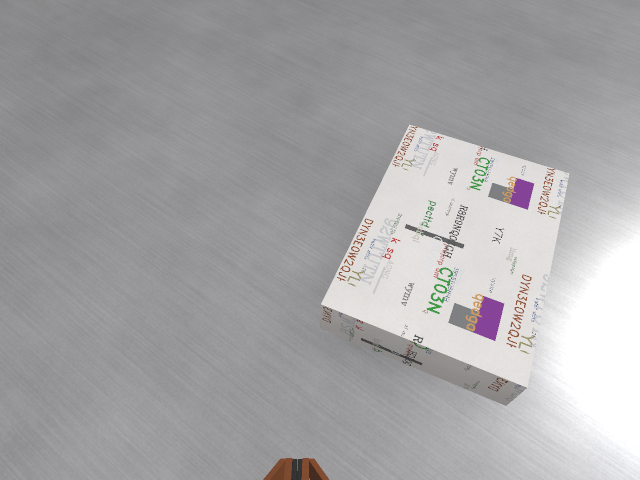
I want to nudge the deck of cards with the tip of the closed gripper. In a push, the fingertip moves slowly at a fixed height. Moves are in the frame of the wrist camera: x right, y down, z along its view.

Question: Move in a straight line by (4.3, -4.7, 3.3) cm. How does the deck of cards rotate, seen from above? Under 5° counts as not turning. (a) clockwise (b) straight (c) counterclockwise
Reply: b
